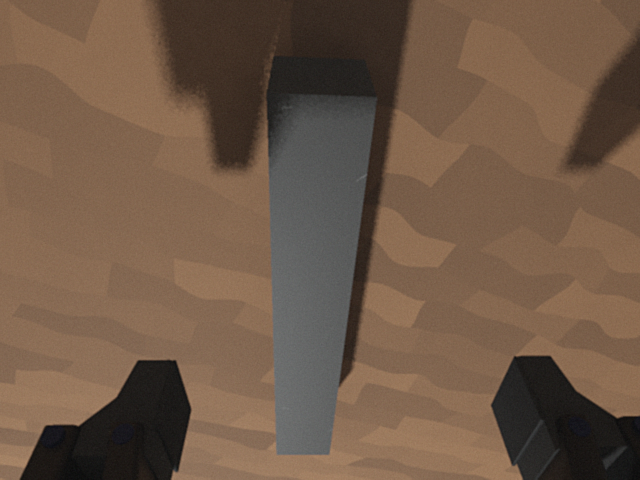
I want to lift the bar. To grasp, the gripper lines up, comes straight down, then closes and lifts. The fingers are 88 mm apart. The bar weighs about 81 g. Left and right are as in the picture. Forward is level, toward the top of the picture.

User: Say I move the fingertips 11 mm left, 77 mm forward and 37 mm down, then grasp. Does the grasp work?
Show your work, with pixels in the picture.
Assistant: Open fingertips: (107, 54) and (486, 57)
Their height above the table: 8 mm
Way in: clear.
The fingers overlap it by 17 mm from their tips.
Width at the pads: 22 mm
Once gripped, the pads press on it head-on.
Weight: about 81 g
Center of mass: (309, 309), 77 mm horizontally from the middle of where it's gripped
The pads can hold that.
Answer: Yes
